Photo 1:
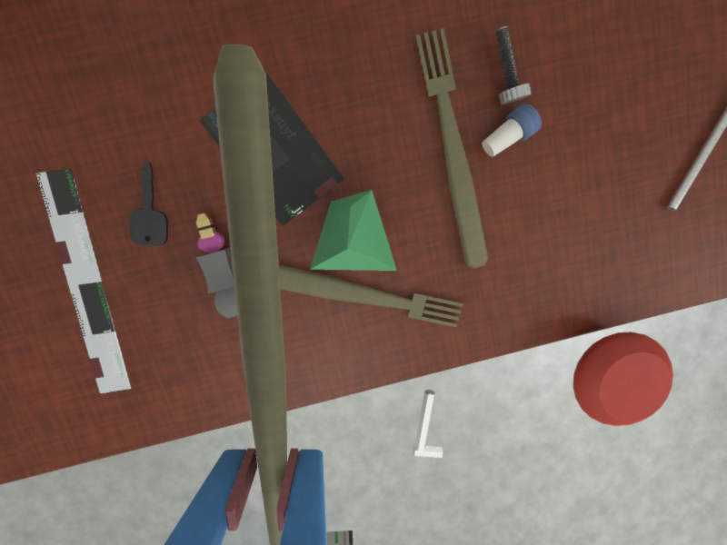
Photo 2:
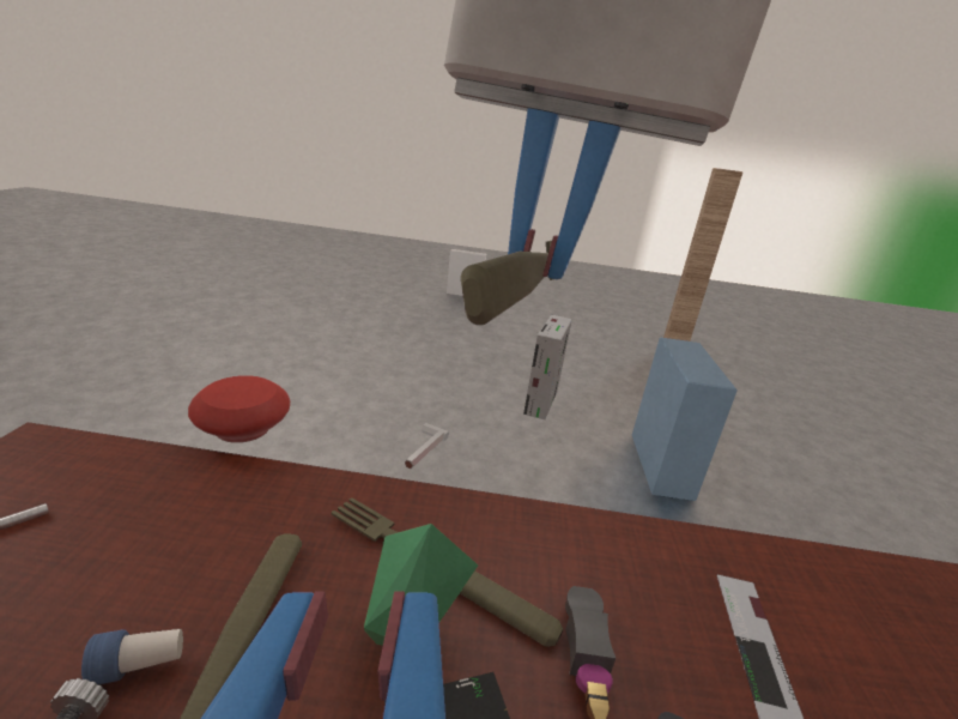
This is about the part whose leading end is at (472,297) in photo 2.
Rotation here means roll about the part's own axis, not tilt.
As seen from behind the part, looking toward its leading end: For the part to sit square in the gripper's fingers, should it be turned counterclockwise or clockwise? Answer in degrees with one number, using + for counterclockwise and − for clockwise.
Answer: +21.7
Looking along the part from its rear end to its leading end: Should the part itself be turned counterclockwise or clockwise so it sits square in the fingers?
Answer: counterclockwise
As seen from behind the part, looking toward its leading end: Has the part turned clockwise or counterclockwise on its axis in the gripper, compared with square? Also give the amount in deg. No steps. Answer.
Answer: 21.7° clockwise
